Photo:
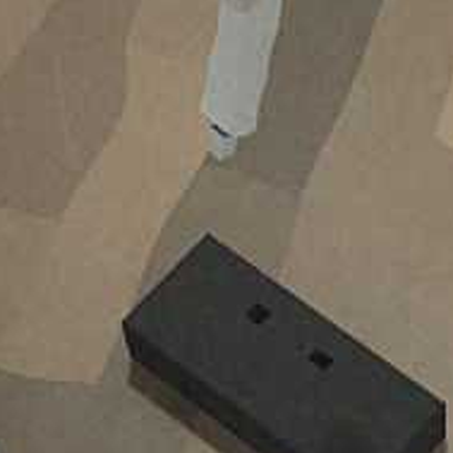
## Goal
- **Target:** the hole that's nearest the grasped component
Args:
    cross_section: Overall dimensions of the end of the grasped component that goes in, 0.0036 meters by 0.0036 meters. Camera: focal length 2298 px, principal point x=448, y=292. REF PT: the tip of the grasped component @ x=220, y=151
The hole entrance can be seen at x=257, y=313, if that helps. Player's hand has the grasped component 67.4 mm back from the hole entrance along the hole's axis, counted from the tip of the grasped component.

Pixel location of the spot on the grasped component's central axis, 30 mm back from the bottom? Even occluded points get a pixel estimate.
x=248, y=22

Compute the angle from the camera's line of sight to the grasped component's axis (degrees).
48.3 degrees

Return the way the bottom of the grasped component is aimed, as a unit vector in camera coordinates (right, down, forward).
[-0.22, 0.69, 0.69]

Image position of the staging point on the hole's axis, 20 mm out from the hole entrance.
x=250, y=266

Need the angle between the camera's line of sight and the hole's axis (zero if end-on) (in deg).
28.1 degrees

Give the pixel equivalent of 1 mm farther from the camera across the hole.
4.3

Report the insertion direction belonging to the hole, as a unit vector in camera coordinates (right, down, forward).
[0.00, 0.47, 0.88]

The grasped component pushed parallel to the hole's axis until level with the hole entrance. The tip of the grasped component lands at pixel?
x=250, y=325

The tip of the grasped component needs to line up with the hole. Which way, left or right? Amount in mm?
Right, 1.9 mm

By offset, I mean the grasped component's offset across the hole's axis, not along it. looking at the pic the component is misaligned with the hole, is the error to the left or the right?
to the left

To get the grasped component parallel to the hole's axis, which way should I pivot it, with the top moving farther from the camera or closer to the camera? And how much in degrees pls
Closer, 14.1 degrees

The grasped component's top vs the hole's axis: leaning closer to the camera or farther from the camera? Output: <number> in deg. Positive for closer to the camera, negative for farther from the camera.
-14.1

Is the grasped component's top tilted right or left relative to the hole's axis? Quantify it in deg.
Right, 15.9 degrees

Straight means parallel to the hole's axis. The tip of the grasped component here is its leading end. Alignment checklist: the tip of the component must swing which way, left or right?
right

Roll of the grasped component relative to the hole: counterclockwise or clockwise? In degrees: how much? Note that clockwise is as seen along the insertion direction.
Hard to tell from this view: somewhere between 23.0 degrees clockwise and 14.0 degrees counterclockwise. I'd look again from closer, or from another side.

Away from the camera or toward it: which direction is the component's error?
Toward the camera.
